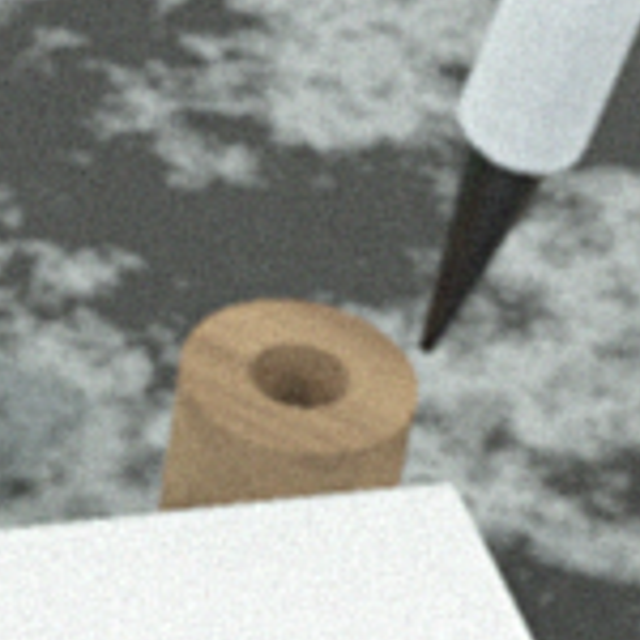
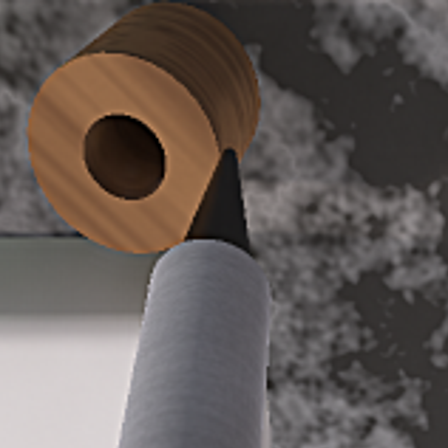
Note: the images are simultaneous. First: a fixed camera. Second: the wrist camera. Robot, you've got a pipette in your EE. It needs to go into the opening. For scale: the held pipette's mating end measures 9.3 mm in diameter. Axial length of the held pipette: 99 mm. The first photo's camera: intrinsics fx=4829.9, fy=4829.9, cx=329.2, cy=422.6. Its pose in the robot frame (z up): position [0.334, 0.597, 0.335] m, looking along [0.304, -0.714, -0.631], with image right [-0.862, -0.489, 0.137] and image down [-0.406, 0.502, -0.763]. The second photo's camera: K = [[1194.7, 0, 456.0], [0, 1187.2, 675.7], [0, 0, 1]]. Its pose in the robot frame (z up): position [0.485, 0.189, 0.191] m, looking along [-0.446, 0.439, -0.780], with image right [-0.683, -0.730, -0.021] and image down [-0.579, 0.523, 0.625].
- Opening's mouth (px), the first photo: (299, 375)
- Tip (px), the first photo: (426, 347)
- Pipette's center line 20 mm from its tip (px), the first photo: (484, 213)
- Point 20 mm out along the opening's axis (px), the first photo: (327, 217)
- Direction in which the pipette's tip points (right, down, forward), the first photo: [-0.27, 0.65, 0.71]
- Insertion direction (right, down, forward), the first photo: [-0.14, 0.76, 0.63]
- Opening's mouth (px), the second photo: (124, 158)
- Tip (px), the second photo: (229, 155)
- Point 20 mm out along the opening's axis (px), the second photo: (82, 208)
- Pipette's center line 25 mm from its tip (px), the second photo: (216, 258)
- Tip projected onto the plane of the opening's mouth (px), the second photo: (231, 151)
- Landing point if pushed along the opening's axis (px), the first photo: (424, 358)

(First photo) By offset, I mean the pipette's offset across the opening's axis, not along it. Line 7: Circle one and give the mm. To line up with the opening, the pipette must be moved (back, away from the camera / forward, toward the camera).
Forward, toward the camera, 6.3 mm

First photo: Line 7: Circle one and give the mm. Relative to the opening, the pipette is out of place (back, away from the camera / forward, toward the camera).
Back, away from the camera, 6.3 mm

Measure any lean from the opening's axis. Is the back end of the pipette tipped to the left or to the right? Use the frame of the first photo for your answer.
right

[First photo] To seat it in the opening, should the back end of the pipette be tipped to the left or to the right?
left

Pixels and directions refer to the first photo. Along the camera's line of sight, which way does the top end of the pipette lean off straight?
Toward the camera

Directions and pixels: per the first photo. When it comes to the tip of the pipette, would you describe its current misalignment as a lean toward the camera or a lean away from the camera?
Away
